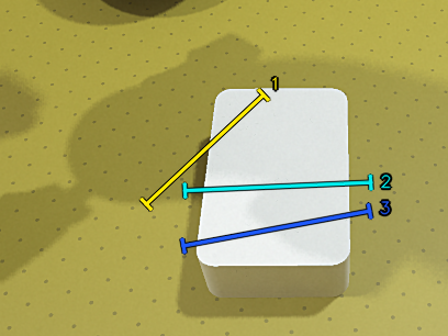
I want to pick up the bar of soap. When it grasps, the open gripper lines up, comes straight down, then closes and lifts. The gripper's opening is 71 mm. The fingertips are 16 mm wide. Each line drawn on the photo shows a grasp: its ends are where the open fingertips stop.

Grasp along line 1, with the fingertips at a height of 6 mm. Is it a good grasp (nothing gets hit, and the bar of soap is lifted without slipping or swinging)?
No
